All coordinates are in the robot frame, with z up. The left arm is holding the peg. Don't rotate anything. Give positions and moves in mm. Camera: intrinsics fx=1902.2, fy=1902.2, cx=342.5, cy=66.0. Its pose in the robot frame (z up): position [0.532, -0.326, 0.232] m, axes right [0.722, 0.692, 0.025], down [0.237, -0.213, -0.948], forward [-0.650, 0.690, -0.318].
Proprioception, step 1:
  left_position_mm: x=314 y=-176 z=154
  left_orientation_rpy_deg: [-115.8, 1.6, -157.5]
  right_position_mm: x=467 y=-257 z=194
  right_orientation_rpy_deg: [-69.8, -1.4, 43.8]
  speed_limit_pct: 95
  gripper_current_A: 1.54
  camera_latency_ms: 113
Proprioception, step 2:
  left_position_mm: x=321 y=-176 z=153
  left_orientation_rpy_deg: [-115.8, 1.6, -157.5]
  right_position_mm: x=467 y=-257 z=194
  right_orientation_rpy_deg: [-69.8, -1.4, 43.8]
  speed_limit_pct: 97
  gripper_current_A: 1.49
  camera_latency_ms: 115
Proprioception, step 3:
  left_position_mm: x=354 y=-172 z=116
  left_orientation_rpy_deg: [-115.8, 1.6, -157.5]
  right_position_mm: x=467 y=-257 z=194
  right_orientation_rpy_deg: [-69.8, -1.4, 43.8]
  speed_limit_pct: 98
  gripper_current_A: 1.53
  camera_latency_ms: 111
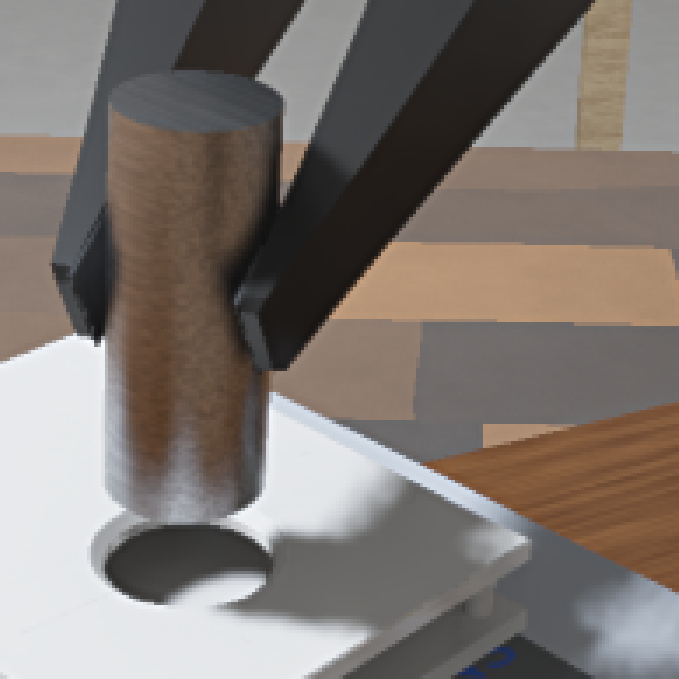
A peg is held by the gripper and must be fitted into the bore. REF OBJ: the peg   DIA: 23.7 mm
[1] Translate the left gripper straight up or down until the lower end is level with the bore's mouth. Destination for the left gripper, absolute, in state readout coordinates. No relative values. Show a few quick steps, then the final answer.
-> Now at x=354 y=-172 z=116
Move by x=0 y=0 z=-14
x: 354 + 0 = 354
y: -172 + 0 = -172
z: 116 - 14 = 102
So: x=354 y=-172 z=102
